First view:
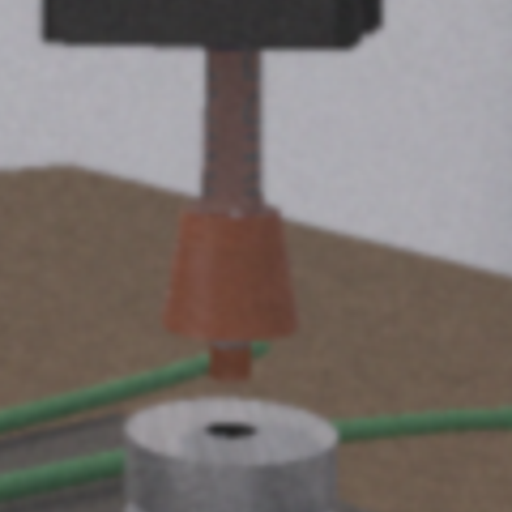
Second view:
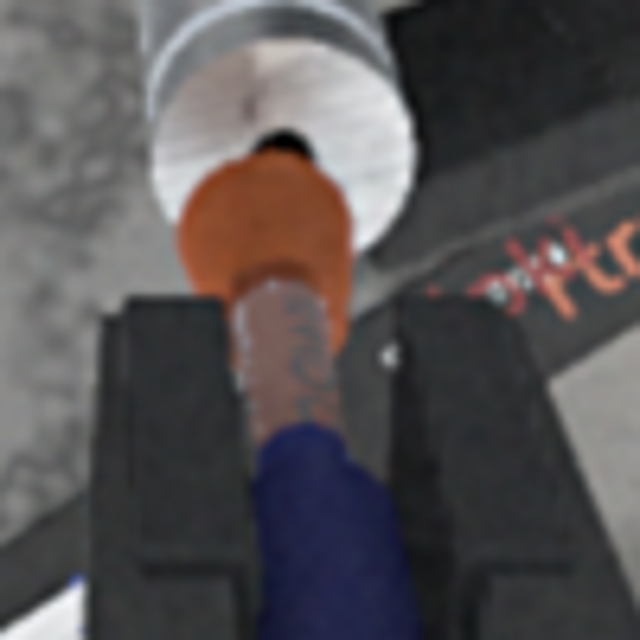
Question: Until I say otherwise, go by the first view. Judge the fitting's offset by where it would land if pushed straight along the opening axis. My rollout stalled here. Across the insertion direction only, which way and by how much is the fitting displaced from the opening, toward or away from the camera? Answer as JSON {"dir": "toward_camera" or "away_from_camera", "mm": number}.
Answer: {"dir": "away_from_camera", "mm": 2.0}
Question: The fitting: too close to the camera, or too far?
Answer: Too far
